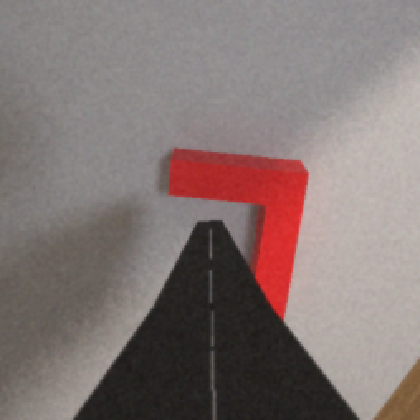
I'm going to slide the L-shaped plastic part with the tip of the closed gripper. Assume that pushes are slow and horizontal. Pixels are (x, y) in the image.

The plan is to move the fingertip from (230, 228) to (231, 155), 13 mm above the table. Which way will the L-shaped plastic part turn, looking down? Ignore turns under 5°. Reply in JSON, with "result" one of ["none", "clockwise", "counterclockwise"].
{"result": "clockwise"}
